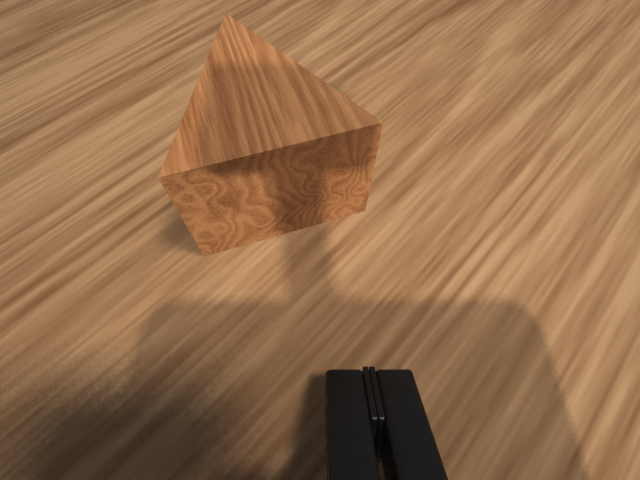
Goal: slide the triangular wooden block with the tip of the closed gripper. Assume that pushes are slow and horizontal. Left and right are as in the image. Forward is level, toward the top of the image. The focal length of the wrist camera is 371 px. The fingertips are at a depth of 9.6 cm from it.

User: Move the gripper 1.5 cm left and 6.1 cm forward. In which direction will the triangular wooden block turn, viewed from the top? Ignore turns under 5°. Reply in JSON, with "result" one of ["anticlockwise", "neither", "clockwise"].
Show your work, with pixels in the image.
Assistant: The push goes from [367, 387] to [311, 195].
In the image, it goes mostly up.
The center of mass is at [265, 148]. Projected to the push's height, it's at [270, 175].
The push's line passes right of the center of mass.
Pushing up, right of the center of mass, turns it counterclockwise.
Answer: {"result": "anticlockwise"}
